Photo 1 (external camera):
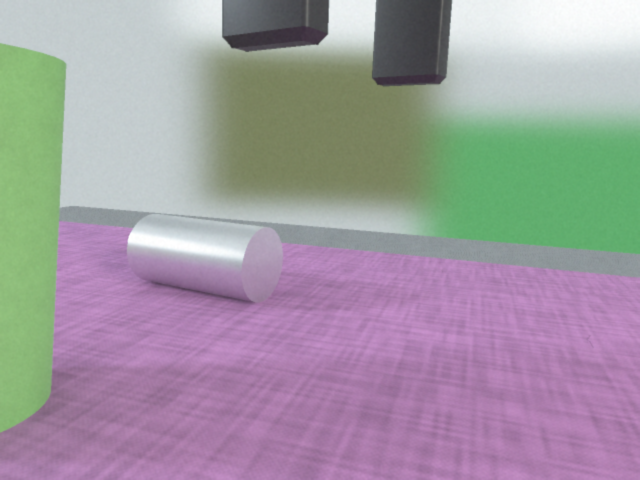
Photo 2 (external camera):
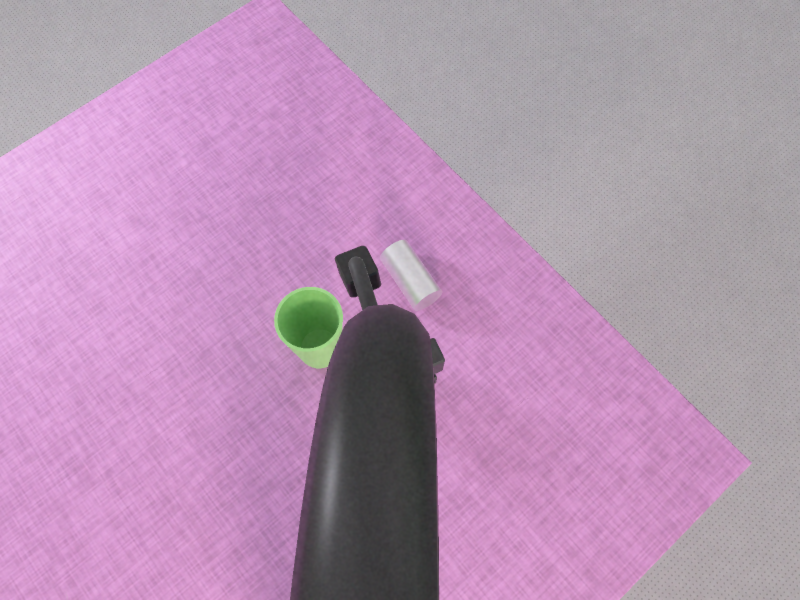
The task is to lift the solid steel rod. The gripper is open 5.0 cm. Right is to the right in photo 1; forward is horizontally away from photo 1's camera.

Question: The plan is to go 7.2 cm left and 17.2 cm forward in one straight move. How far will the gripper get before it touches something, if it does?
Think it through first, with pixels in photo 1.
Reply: Path of the gripper's tip: (354, 69) to (207, 110)
Height above the table: 10.3 cm to 10.3 cm
Nothing is in the way.
Answer: All the way
